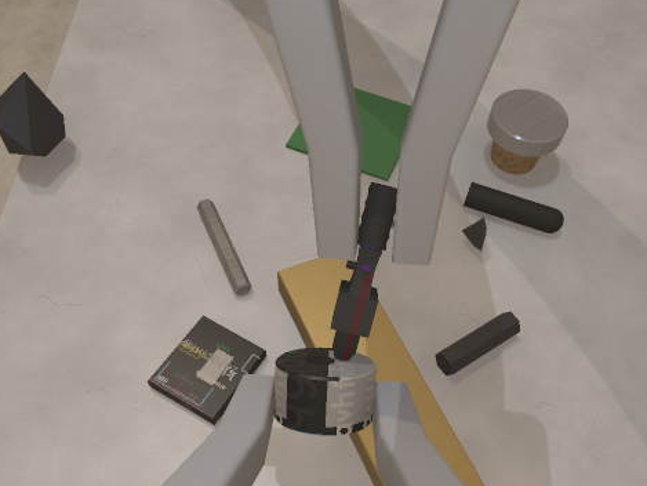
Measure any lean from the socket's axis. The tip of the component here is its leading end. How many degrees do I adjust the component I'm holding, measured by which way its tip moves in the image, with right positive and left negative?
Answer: 10°
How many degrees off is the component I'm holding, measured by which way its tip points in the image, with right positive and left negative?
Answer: -10°
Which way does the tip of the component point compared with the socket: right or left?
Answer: Left
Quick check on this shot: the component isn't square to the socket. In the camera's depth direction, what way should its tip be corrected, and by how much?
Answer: Toward the camera, 3°
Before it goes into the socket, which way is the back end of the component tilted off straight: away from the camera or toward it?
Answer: The back end is tilted 3° toward the camera.
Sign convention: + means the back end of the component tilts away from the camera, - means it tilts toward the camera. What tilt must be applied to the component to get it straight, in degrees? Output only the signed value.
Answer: +3
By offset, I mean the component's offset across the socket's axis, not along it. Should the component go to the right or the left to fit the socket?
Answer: It should go to the left.
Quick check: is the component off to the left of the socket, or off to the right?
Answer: It's off to the right.
